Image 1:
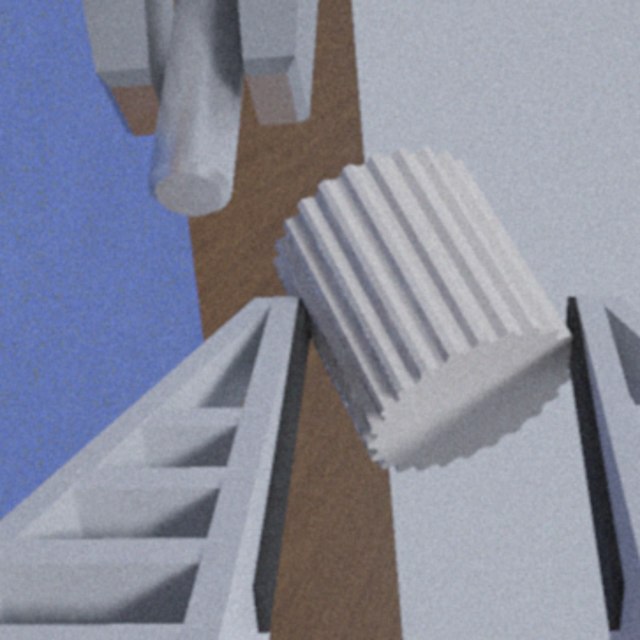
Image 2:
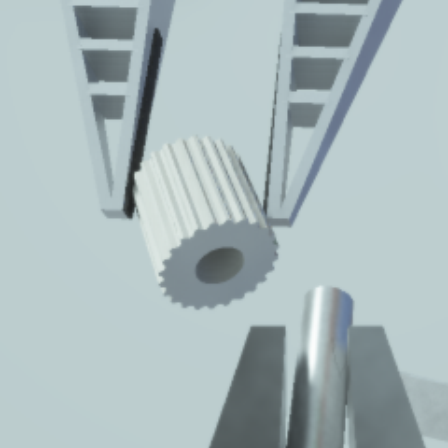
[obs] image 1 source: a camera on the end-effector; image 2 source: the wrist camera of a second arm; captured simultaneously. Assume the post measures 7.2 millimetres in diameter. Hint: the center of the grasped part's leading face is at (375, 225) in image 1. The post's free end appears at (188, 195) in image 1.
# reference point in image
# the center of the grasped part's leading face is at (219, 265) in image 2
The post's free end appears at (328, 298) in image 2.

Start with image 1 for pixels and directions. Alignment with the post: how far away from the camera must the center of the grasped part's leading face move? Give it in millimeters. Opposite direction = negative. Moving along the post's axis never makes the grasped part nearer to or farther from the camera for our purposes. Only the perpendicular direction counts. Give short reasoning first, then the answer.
Image 1: leading end at (375, 225), post at (188, 195)
Image 2: leading end at (219, 265), post at (328, 298)
Let g be the gap along the axis, d the offset away from image 1's camera, and s the offset to the right in image 1
s ≈ 16.0 mm
In image 1 it looks 0.2 mm out along the axis: 0.77 g + 0.63 d - 0.06 s = 0.2
In image 2 it looks 3.0 mm out along the axis: 0.8 g - 0.58 d - 0.14 s = 3.0
Solving: g = 4.2 mm, d = -3.3 mm
Answer: +3.3
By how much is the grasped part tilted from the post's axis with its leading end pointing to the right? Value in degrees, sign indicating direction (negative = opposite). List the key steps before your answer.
Leading end at (375, 225)
10 mm back along its center line: (425, 315)
If it were straight, that would be at (372, 323)
The difference has a component of 52.8 px to the right
At about 12.32 px/mm, that's 52.8 / 12.32 = 4.3 mm
Its tail end leans asin(4.3 / 10) = 25° that way, so its leading end points to the left
Answer: -25
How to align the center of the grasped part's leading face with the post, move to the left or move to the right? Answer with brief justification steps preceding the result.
Leading end at (375, 225), post at (188, 195)
Gap along the axis ≈ 4.1 mm
Pushed straight on, it lands at (376, 189)
Its miss has a component of 186.2 px to the right
Scale that way ≈ 11.65 px/mm
Offset = 186.2 / 11.65 = 16.0 mm
Answer: left
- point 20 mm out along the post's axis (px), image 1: (162, 391)
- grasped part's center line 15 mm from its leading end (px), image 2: (193, 197)
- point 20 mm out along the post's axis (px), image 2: (338, 193)
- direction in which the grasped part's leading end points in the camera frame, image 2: [0.35, 0.55, -0.76]
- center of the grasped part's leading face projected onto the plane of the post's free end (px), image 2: (215, 288)
